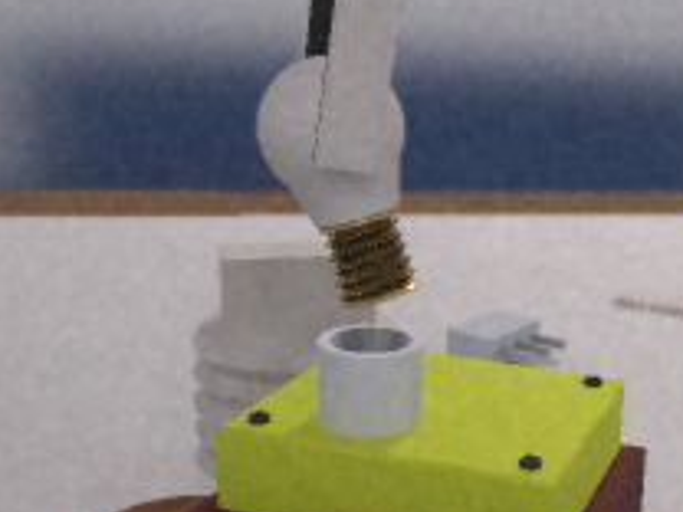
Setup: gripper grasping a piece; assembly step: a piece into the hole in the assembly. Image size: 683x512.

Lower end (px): (381, 297)
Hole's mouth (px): (371, 339)
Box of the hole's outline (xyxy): [329, 327, 412, 353]
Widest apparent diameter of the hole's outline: 83 px
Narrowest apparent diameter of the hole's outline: 26 px
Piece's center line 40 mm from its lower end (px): (312, 62)
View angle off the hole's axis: 71.5 degrees
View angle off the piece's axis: 82.7 degrees
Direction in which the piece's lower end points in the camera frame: [0.25, 0.95, 0.17]
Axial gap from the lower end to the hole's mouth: 12.2 mm
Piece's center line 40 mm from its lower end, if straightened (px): (383, 55)
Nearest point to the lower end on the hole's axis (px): (371, 275)
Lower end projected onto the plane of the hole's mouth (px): (380, 365)
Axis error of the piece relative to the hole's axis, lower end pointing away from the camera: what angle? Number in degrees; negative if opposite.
-8.9
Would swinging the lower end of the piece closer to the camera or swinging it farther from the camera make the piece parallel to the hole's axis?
Farther
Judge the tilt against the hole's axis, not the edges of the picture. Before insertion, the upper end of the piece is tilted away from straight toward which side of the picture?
Left
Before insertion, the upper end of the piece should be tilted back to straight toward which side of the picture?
Right
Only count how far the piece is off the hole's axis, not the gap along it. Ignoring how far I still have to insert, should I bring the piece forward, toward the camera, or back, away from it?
I should bring it back.
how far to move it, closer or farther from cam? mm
farther, 13.9 mm
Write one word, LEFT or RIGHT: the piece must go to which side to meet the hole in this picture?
LEFT
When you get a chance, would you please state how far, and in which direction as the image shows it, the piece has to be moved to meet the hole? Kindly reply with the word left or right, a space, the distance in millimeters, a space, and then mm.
left 1.7 mm
